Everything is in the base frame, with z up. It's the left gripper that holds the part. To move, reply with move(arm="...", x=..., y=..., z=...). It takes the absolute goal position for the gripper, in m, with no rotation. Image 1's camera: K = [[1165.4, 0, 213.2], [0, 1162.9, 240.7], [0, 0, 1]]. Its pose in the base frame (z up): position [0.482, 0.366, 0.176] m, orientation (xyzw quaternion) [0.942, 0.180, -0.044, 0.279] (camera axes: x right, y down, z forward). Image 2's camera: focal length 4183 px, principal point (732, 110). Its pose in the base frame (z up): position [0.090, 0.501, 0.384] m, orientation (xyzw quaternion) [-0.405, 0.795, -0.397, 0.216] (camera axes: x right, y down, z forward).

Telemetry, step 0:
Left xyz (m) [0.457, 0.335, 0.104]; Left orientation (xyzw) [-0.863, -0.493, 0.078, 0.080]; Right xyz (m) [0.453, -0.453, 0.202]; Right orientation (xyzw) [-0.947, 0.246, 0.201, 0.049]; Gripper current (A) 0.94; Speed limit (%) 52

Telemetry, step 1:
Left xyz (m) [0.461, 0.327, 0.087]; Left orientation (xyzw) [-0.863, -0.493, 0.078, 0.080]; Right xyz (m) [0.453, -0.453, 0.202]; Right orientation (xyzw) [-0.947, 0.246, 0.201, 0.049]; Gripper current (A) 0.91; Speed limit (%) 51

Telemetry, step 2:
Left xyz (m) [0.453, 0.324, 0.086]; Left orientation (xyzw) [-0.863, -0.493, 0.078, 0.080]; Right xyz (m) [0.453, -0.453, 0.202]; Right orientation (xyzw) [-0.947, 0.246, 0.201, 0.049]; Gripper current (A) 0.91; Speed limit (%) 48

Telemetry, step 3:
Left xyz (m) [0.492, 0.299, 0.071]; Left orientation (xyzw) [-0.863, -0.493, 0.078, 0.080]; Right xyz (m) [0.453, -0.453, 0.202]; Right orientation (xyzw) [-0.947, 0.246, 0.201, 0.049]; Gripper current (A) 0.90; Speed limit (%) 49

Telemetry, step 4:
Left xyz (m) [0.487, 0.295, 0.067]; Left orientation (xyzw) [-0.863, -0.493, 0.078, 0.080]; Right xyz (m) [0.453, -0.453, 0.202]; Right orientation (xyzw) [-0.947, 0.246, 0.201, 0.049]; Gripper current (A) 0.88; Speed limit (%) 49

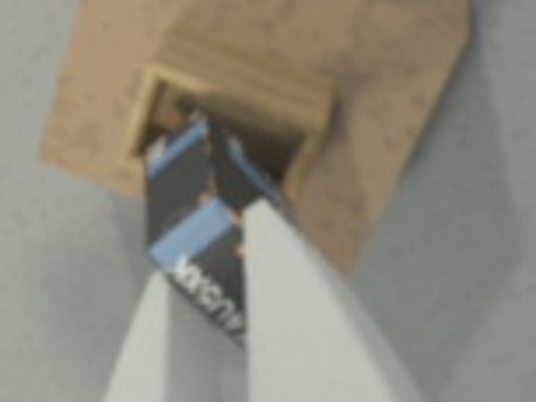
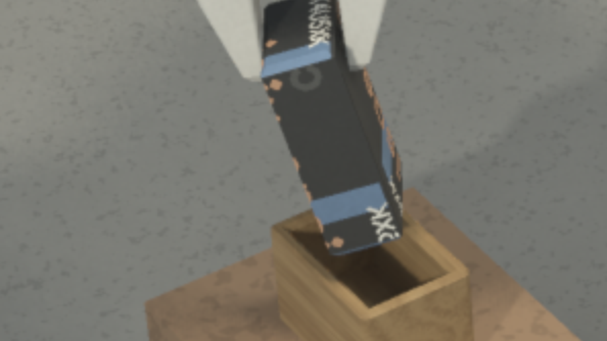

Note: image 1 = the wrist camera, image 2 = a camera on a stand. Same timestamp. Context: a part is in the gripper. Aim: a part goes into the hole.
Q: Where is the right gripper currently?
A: [0.453, -0.453, 0.202]

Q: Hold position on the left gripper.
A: move(arm="left", x=0.487, y=0.295, z=0.067)

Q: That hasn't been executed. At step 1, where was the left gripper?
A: [0.461, 0.327, 0.087]
